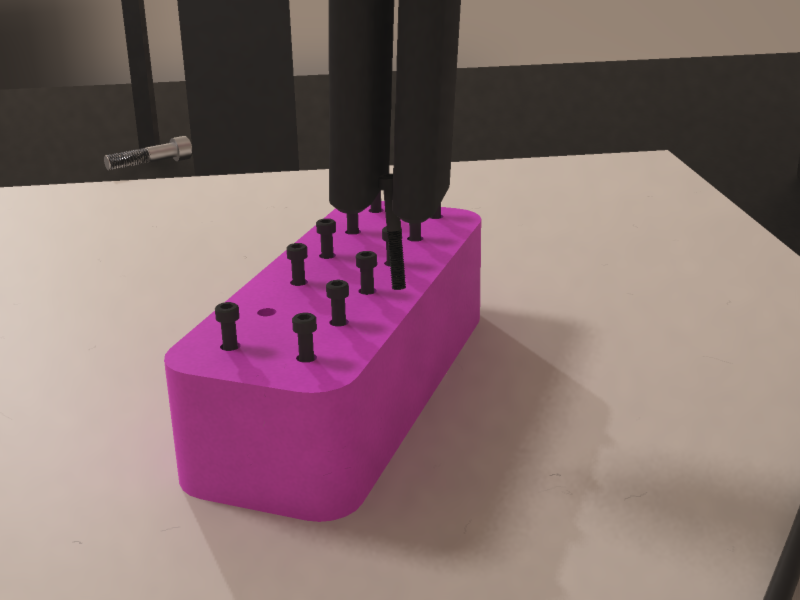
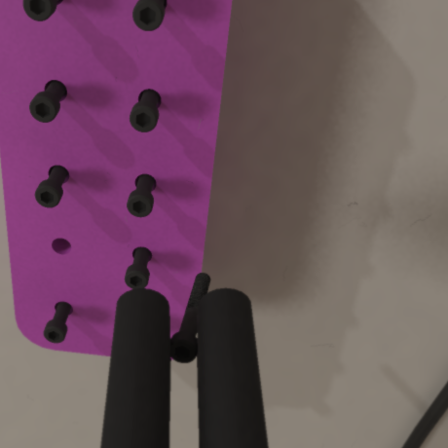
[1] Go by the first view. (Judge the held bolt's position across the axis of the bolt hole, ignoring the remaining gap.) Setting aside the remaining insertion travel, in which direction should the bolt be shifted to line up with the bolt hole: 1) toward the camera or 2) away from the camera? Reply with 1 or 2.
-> 2
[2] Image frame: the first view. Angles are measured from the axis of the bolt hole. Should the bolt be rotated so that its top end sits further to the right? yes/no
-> yes
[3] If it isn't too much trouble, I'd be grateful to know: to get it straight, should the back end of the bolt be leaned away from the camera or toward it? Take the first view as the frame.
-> Toward
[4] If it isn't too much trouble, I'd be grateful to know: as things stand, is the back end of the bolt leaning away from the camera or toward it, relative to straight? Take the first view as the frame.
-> Away
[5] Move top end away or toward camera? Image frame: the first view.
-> toward
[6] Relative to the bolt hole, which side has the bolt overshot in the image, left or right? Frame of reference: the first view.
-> Right
